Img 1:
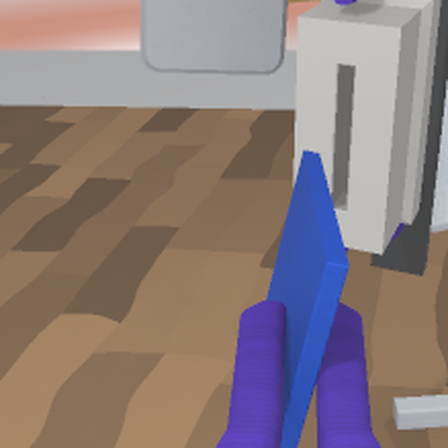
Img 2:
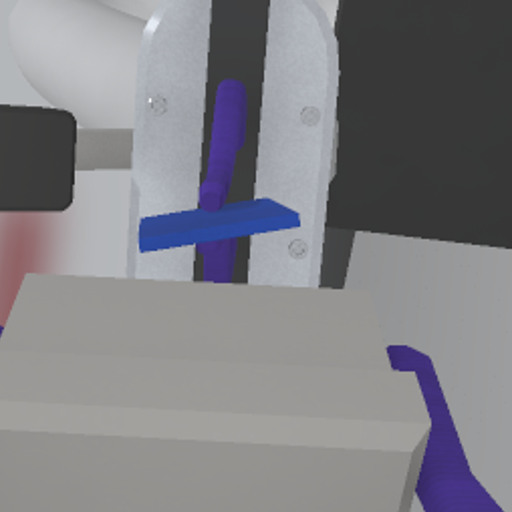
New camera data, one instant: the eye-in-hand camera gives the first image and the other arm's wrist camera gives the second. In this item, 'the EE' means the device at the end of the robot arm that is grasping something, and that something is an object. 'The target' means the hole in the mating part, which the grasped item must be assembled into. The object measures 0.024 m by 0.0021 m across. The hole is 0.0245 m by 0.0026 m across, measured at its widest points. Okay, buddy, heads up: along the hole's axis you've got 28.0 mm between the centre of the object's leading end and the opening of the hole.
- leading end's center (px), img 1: (289, 236)
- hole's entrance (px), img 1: (342, 141)
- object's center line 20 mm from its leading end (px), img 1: (299, 312)
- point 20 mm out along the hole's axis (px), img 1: (299, 189)
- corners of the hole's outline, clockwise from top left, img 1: (337, 64), (354, 67), (345, 211), (330, 208)
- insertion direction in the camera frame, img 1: [0.35, -0.41, 0.84]
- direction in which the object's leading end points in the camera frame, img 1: [-0.05, -0.38, 0.92]
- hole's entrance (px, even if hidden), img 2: (194, 339)
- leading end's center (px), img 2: (219, 233)
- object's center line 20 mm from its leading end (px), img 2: (209, 219)
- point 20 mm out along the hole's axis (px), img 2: (198, 250)
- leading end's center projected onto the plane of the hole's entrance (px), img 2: (218, 352)
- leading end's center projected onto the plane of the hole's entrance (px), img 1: (351, 159)

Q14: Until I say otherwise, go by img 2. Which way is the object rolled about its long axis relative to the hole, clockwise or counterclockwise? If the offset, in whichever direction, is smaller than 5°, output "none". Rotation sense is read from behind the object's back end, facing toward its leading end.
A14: clockwise

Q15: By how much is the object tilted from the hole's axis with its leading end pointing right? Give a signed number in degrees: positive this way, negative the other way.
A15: +4

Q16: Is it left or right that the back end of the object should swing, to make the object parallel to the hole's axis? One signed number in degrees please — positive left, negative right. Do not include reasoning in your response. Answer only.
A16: -4

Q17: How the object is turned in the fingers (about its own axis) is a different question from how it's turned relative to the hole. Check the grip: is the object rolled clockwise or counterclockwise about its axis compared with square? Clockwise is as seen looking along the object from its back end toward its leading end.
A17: clockwise

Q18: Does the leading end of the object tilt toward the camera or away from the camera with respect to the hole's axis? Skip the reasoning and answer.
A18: toward

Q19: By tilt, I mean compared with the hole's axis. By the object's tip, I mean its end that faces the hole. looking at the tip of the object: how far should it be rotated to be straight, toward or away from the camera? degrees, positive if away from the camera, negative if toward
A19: +23°

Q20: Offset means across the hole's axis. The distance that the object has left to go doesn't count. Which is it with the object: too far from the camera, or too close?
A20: Too far from the camera, 1.7 mm.

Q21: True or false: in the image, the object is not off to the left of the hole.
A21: True

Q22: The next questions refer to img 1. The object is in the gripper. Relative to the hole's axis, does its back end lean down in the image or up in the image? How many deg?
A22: 3° up

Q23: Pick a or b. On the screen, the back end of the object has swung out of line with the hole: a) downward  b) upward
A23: b
